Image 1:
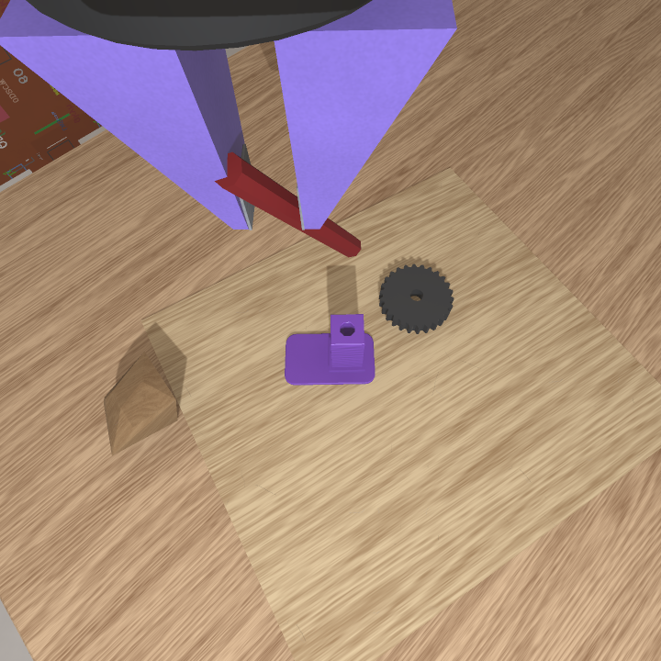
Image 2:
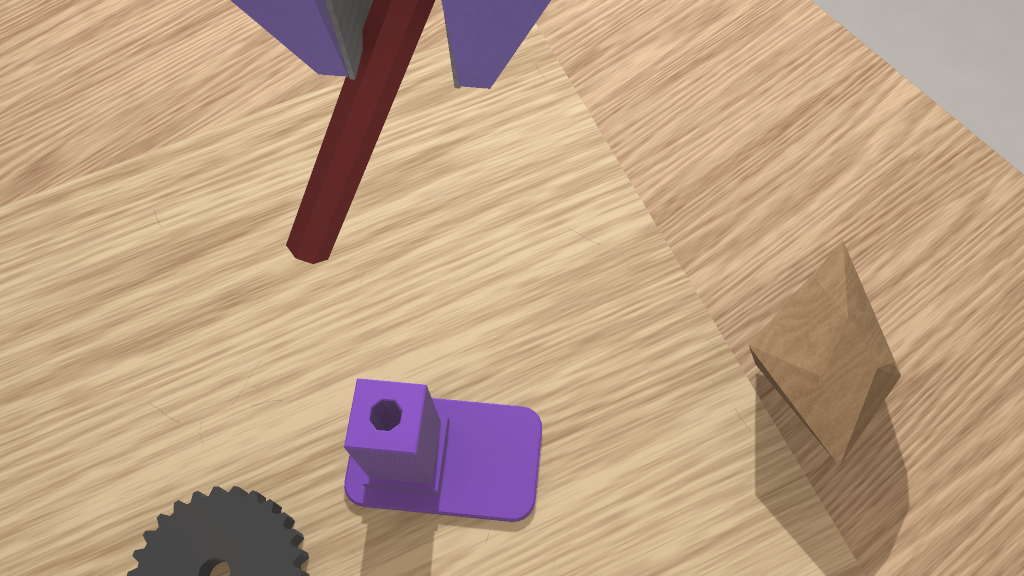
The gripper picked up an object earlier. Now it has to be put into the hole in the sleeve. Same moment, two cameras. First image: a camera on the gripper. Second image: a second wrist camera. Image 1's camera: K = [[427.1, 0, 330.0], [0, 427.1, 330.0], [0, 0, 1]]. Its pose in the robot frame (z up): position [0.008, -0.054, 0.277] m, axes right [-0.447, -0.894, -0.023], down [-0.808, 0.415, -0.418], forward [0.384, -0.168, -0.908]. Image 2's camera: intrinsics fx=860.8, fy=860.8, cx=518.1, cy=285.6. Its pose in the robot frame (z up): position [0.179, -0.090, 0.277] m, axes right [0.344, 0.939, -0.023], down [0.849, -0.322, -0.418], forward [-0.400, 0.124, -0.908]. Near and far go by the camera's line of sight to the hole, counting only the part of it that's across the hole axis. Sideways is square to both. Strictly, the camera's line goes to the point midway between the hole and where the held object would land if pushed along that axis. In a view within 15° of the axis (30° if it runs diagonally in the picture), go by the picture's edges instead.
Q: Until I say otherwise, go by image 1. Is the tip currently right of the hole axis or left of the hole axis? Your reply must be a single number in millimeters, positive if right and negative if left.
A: 0.7
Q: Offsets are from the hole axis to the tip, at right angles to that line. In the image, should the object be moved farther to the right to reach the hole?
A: No
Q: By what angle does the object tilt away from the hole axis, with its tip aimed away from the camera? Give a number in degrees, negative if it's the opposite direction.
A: 22
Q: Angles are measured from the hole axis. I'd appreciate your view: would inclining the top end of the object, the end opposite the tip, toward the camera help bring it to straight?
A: No
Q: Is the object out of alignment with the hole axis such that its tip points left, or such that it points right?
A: Right
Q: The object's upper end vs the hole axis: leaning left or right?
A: Left
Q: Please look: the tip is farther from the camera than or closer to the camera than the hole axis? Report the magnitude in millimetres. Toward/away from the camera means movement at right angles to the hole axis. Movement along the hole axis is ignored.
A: 5.9 mm closer
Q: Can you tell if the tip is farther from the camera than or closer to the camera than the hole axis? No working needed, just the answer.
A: Closer
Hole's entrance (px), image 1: [347, 329]
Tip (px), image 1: [351, 246]
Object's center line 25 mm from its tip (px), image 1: [324, 230]
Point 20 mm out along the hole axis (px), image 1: [347, 313]
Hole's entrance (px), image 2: [385, 415]
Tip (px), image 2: [309, 246]
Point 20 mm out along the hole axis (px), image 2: [372, 393]
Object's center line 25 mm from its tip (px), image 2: [347, 147]
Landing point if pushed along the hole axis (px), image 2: [387, 394]
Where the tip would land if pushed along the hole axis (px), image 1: [348, 338]
